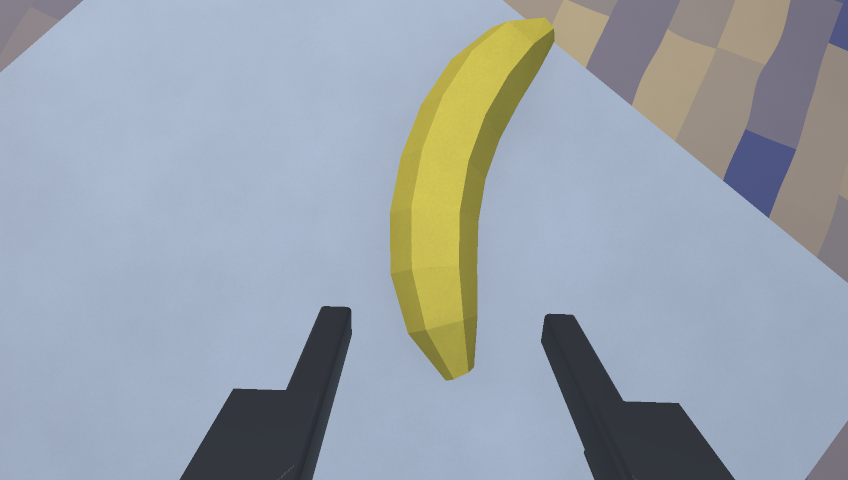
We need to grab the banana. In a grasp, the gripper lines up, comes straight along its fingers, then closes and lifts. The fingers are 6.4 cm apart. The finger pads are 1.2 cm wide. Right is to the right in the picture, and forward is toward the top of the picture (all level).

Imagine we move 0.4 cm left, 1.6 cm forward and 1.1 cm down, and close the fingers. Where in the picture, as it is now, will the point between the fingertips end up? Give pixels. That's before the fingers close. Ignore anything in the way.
(435, 278)

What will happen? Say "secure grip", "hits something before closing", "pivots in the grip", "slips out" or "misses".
secure grip
